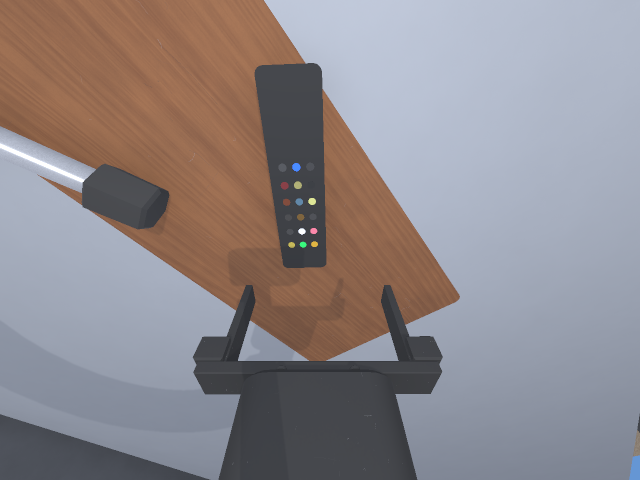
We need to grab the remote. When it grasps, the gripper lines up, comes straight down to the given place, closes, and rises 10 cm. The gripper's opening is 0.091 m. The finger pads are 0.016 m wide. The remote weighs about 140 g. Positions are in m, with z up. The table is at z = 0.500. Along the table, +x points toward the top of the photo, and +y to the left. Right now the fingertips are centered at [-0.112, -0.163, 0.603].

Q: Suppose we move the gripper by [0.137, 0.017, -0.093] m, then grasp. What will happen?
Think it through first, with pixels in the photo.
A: Open fingertips: [232, 66] and [356, 66]
Their height above the table: 0.009 m
Way in: clear.
The fingers overlap it by 0.010 m from their tips.
Width at the pads: 0.047 m
Once gripped, the pads press on it head-on.
Weight: about 140 g
Center of mass: [299, 185], 0.088 m horizontally from the middle of where it's gripped
The pads can hold that.
Answer: It's held firmly, and lifts cleanly.

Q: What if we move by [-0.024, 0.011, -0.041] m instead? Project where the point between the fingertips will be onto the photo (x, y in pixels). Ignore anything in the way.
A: [306, 279]

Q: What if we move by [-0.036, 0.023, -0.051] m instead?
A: [295, 282]

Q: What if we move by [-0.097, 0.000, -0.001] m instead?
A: [318, 366]

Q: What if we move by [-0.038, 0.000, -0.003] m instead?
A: [318, 323]
